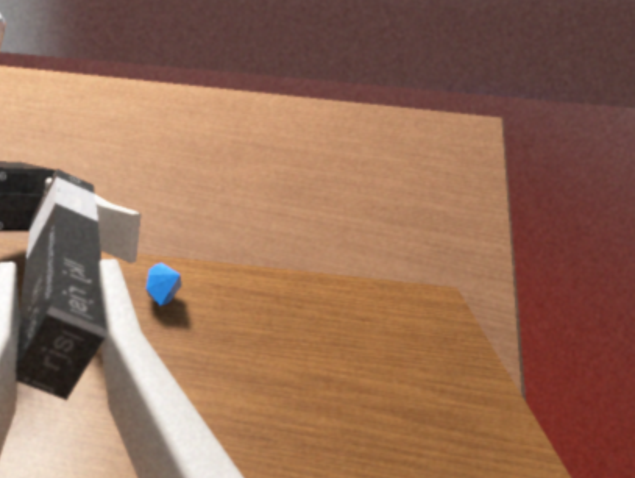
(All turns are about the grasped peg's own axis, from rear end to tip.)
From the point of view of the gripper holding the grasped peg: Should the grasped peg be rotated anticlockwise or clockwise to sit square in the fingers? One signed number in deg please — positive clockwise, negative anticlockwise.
-26.8
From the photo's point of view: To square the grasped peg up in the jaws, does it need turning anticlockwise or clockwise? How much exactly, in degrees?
anticlockwise, 26.8°
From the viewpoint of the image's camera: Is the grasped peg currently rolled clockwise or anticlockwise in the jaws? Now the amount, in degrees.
clockwise, 26.8°
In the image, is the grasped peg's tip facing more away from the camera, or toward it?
away
